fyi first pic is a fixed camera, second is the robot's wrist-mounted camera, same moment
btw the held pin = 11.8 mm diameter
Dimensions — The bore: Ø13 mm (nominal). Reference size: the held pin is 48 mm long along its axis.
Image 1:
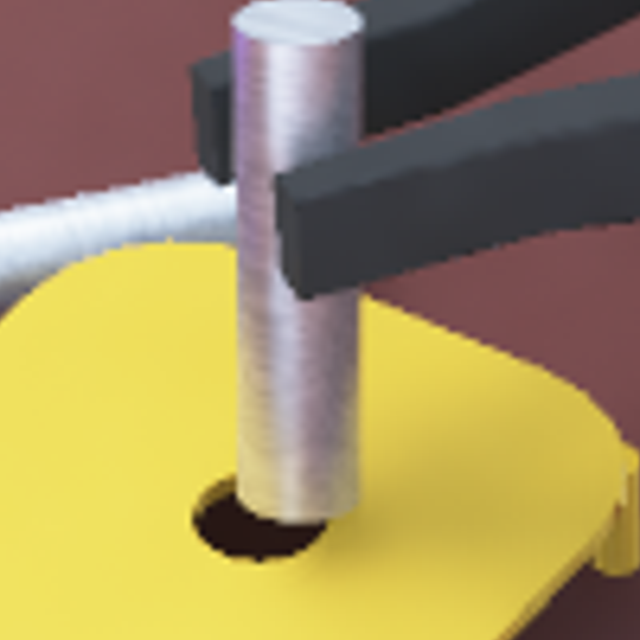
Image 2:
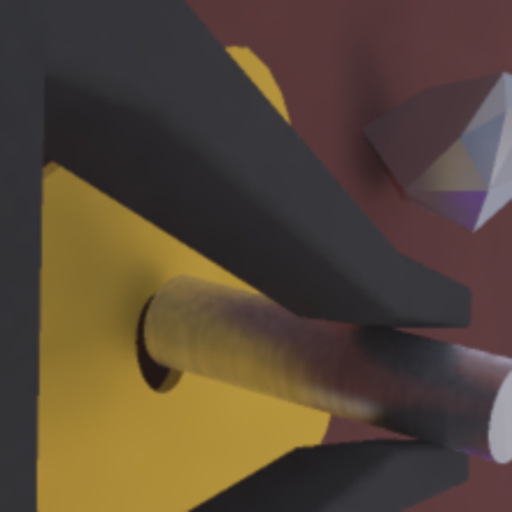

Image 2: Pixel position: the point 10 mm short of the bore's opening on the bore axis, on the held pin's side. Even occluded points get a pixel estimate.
[234, 343]

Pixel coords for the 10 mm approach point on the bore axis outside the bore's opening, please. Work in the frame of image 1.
[255, 435]

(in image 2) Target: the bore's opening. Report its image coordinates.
[163, 342]

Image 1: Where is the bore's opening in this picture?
[260, 515]

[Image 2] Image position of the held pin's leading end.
[176, 320]

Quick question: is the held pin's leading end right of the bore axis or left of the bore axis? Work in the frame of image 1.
Right

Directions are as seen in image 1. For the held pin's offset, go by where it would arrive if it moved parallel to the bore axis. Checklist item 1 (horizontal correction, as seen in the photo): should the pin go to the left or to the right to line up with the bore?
Left

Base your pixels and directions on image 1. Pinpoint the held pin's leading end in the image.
[300, 494]

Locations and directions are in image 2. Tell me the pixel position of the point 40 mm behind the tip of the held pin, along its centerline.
[452, 396]

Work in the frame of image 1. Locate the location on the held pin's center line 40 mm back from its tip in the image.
[298, 102]

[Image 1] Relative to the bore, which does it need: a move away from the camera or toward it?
away

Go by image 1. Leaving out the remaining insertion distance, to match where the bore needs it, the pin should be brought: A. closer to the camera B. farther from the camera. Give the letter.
B

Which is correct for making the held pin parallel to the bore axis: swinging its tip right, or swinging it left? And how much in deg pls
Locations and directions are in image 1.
Right, 2.7°

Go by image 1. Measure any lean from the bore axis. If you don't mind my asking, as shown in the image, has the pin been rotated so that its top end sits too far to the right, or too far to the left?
Its top end sits 2.7° too far to the right.

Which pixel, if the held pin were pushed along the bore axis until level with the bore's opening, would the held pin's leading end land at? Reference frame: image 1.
[301, 523]

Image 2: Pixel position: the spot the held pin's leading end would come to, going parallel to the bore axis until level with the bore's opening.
[150, 320]

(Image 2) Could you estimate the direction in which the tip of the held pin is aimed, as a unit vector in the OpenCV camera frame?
[-0.91, -0.23, 0.35]

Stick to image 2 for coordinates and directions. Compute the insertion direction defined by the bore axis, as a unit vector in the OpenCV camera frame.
[-0.98, -0.01, 0.22]

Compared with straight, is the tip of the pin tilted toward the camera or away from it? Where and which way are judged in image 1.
The tip is tilted 15.0° toward the camera.

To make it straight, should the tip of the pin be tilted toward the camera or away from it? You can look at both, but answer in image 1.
The tip should be tilted 15.0° away from the camera.

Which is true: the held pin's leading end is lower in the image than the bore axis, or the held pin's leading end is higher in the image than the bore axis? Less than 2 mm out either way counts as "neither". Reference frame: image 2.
Higher

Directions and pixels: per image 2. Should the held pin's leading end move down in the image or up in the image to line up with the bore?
Down
